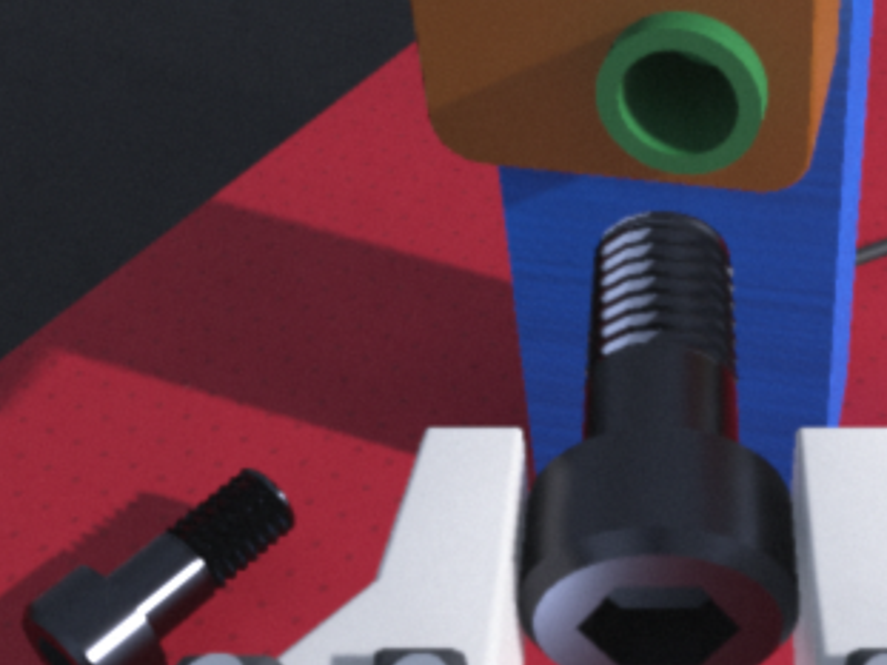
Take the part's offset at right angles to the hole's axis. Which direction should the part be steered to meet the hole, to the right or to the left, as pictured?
It should be steered to the left.
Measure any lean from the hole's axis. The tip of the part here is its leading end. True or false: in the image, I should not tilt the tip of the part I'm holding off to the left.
True
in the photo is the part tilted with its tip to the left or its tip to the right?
left
